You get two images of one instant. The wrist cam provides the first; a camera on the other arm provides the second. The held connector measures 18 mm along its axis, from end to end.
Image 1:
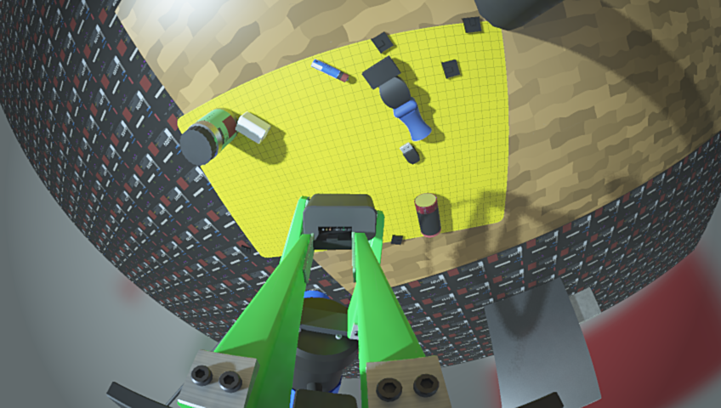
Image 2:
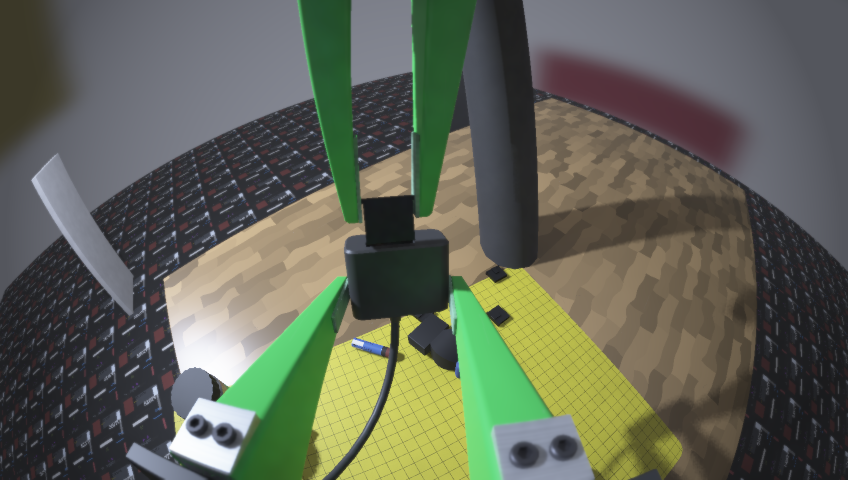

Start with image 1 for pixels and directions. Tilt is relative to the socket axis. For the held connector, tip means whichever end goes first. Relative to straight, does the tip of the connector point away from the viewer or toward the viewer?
away

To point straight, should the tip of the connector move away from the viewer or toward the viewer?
toward

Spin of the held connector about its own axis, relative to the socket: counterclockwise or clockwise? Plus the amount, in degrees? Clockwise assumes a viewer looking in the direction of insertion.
2° counterclockwise

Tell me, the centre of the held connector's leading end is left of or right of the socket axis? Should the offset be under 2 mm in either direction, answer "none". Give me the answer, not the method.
none

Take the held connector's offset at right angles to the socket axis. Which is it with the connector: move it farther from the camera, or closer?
Move it closer to the camera, 4 mm.

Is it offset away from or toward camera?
Away
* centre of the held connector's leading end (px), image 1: (334, 237)
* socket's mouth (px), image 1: (334, 230)
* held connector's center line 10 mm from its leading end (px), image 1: (333, 241)
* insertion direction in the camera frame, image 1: [-0.03, -0.27, 0.96]
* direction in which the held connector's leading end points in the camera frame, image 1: [-0.03, -0.11, 0.99]
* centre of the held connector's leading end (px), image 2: (390, 242)
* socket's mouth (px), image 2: (390, 242)
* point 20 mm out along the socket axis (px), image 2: (387, 194)
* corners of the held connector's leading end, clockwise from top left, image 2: (366, 243), (413, 238), (415, 240), (366, 245)
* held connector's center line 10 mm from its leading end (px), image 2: (388, 216)
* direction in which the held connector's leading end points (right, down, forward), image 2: [0.06, 0.98, 0.17]
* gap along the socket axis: 2 mm
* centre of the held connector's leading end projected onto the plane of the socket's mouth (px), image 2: (390, 245)
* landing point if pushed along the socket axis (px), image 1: (335, 236)

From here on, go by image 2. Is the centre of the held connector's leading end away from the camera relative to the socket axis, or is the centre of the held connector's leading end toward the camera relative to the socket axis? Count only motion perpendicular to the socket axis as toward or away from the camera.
toward

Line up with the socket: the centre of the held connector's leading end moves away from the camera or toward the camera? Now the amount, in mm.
4 mm away
